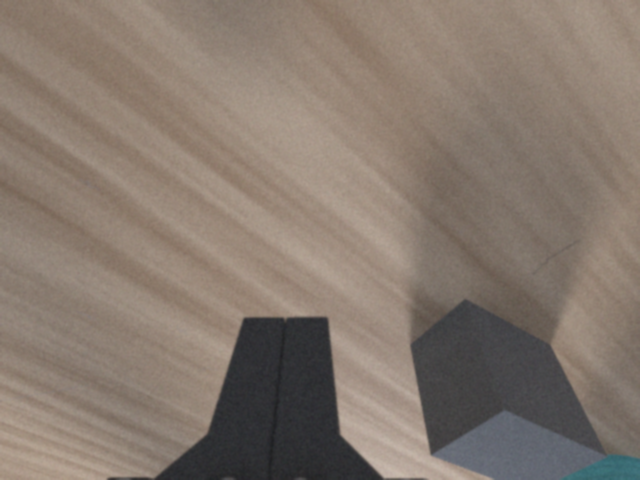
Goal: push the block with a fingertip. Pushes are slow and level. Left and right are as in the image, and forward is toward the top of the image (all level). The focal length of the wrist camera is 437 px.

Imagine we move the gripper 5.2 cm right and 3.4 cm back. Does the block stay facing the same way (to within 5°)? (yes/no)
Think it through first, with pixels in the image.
The push goes from (287, 337) to (491, 426).
In the image, it goes mostly right.
The center of mass is at (497, 394). Projected to the push's height, it's at (510, 433).
The push's line passes through the center of mass.
Pushing right, through the center of mass, slides it with almost no turn.
Answer: yes

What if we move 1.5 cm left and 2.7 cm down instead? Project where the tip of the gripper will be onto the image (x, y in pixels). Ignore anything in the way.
(239, 257)
